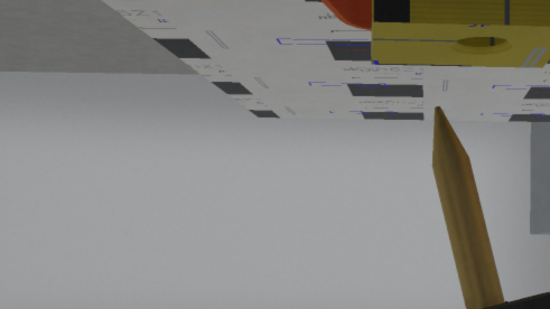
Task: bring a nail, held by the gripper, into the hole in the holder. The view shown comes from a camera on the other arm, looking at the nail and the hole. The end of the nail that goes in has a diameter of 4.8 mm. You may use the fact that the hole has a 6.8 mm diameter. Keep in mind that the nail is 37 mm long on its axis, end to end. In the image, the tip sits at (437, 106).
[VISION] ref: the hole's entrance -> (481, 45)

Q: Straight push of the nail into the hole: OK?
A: No. Swing the nail's tail end 13° left, pivoting on its tip. Move the nail 5.7 mm right and 4.9 mm away from the camera. Then push it straight in.
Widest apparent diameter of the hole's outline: 51 px
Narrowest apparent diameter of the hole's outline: 14 px
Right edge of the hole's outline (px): (507, 45)
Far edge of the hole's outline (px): (480, 52)
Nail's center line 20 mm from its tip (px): (474, 261)
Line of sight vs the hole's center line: 74°
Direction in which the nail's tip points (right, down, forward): [-0.23, -0.96, 0.15]
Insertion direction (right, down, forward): [0.00, -0.99, 0.13]
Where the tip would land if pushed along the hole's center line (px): (437, 35)
